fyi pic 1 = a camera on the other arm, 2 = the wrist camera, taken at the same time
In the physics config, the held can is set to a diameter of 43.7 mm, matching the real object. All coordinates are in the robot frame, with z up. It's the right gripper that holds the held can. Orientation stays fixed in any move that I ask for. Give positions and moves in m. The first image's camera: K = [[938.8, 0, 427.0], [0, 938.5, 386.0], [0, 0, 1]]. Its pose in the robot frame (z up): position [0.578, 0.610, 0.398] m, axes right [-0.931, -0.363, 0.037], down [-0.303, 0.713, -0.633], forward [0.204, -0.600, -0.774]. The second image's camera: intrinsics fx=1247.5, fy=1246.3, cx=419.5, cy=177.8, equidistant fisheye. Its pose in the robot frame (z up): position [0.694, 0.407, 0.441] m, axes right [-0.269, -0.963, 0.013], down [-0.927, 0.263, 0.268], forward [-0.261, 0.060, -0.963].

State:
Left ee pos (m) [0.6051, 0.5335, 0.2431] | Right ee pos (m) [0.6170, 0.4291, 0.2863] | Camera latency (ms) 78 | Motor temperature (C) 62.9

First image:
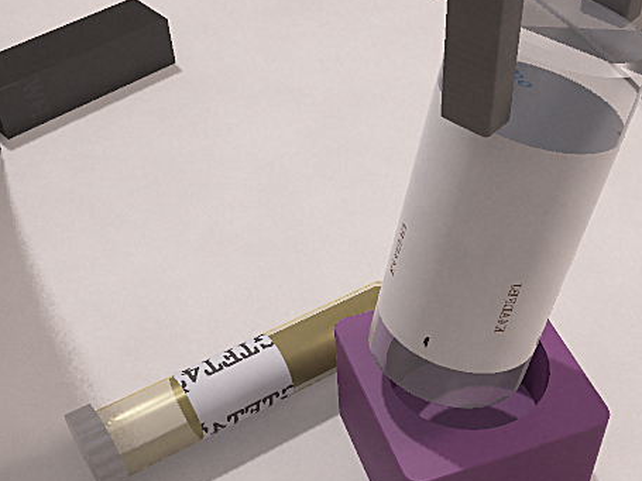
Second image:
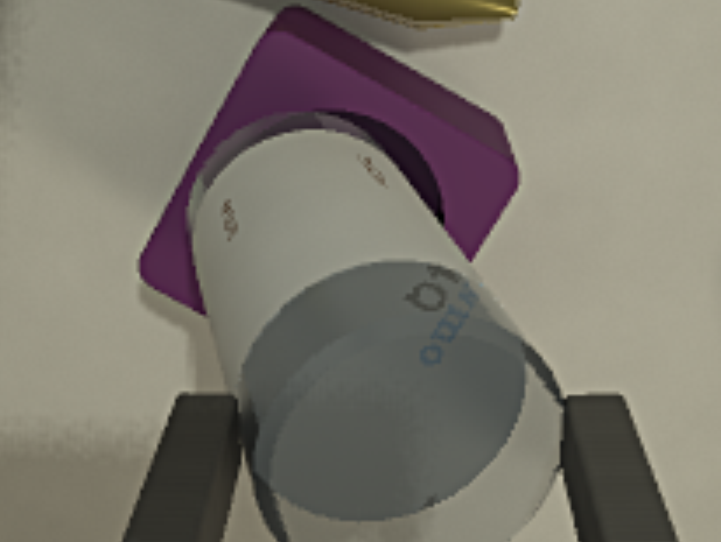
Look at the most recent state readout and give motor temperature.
62.9 C
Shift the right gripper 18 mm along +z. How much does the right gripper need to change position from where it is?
[0.0000, 0.0000, 0.0180]
